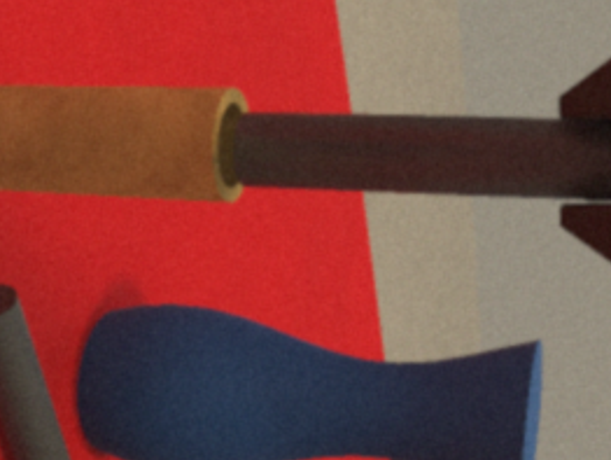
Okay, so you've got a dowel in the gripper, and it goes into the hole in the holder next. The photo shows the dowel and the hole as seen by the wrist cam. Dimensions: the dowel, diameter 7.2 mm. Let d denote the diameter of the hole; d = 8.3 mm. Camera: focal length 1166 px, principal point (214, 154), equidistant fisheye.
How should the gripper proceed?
It's lined up and straight, so guide it straight in.
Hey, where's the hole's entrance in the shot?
(232, 145)
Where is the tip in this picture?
(246, 149)
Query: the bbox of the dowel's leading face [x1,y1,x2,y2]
[233, 111, 258, 187]
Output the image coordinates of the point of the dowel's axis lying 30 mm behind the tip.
(562, 158)
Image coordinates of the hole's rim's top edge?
(234, 102)
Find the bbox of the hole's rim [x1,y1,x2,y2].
[217, 102, 247, 188]
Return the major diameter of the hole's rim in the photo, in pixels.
86 px
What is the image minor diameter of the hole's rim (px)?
29 px
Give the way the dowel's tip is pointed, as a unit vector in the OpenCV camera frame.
[-0.93, -0.03, 0.36]
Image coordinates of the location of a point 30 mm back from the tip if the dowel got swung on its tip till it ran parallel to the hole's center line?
(562, 160)
